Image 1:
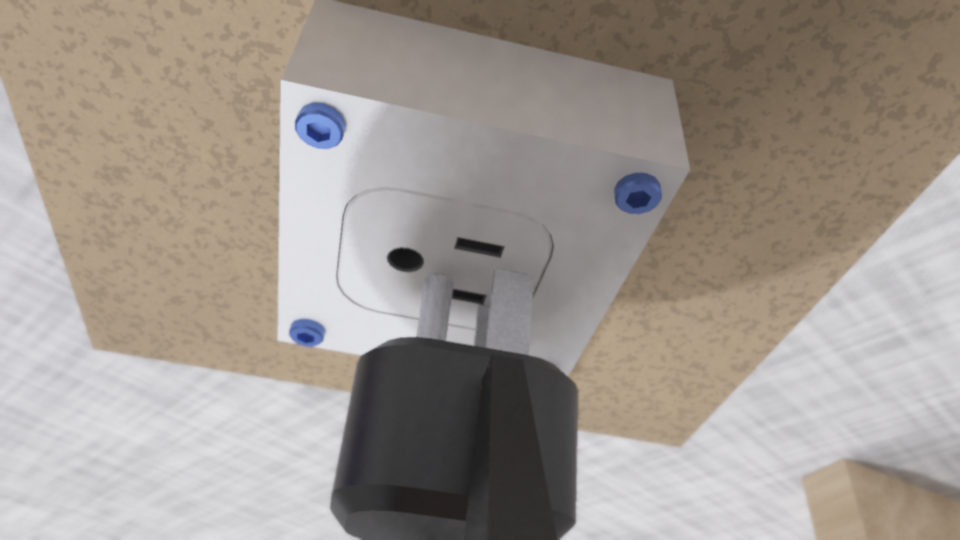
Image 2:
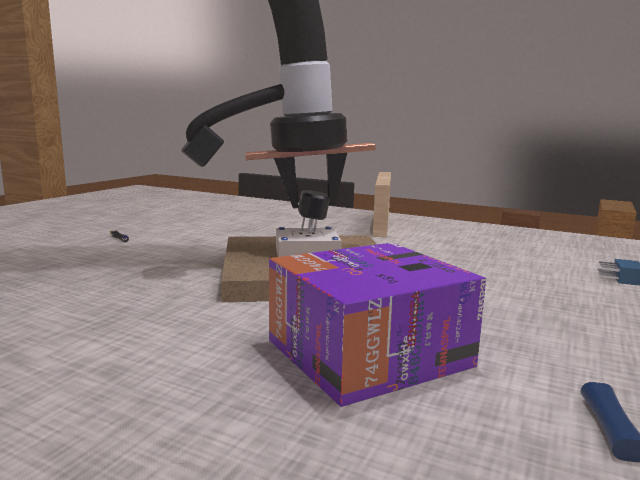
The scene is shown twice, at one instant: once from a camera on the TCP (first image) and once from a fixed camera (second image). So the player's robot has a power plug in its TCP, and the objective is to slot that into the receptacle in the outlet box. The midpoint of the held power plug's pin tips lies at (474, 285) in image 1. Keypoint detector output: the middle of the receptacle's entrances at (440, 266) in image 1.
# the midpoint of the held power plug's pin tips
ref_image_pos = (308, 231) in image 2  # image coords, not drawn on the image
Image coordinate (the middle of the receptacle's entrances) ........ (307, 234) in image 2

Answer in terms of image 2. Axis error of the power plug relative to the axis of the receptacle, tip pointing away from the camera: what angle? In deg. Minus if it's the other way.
-2
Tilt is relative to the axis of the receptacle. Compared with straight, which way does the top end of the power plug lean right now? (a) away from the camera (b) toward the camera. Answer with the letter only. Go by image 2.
a
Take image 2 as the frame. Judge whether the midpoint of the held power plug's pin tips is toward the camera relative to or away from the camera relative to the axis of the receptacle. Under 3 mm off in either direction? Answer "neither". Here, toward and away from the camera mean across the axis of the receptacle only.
Away
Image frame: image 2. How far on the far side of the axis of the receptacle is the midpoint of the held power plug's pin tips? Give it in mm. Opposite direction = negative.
6.2
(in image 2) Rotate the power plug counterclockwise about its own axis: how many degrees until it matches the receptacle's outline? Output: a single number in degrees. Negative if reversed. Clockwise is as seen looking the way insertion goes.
0
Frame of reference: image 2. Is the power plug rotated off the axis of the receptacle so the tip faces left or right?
Left
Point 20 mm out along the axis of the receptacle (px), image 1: (427, 369)
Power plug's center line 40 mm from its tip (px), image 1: (447, 537)
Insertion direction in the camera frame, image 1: [0.06, -0.75, 0.66]
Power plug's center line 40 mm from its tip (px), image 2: (315, 193)
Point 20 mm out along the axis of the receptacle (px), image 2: (308, 214)
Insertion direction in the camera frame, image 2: [-0.02, 0.97, 0.24]
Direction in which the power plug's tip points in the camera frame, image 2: [-0.18, 0.96, 0.21]
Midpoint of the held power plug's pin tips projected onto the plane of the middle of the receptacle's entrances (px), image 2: (308, 233)
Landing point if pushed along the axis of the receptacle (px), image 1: (474, 279)
